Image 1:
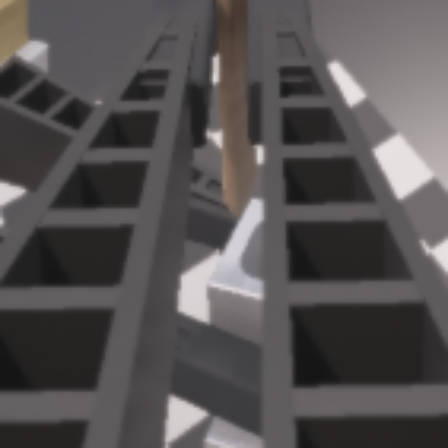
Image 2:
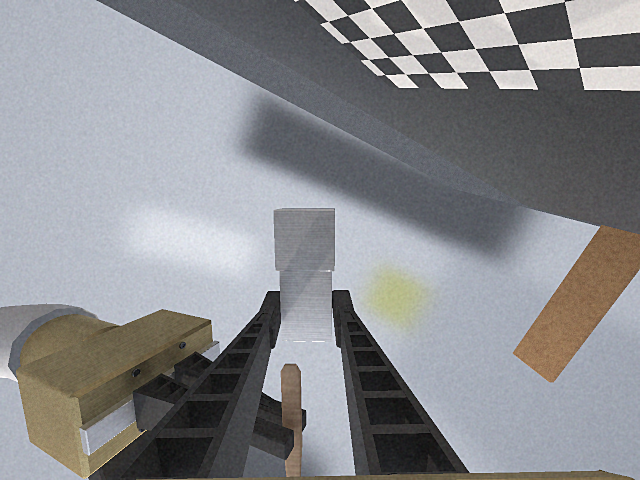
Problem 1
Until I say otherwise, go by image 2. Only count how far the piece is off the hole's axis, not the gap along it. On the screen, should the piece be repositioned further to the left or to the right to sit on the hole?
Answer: It should be repositioned further to the right.
